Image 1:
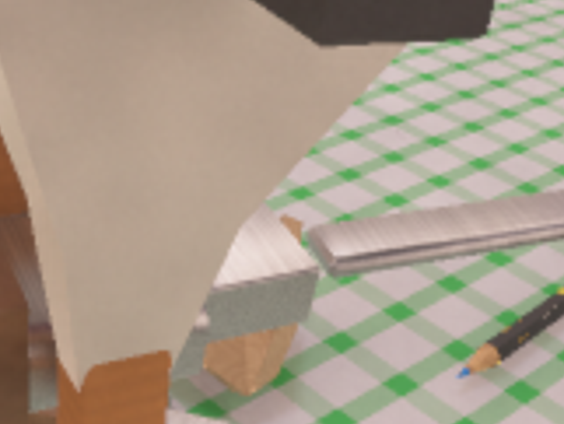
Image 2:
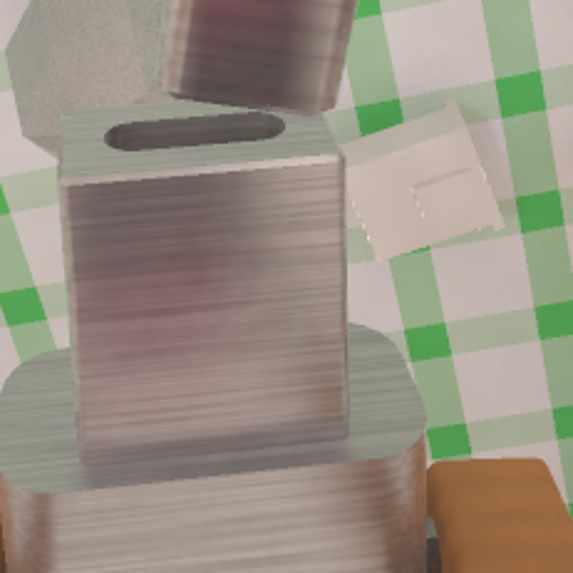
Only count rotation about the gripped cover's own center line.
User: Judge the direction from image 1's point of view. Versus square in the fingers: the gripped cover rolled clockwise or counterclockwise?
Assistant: Clockwise
